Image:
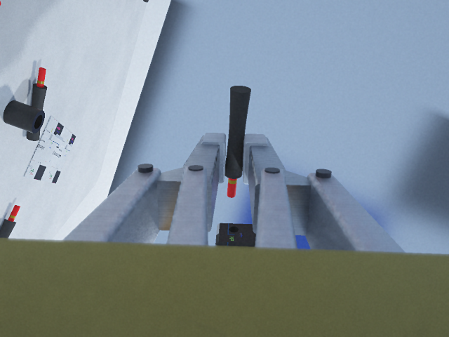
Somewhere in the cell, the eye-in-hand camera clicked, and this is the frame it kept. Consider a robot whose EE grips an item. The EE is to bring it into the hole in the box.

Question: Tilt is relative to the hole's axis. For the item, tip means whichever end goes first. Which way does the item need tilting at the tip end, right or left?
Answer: Right
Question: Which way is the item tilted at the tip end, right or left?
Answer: Left
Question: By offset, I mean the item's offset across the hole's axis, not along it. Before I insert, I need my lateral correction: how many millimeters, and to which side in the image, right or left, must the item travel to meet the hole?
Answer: 2.0 mm, right
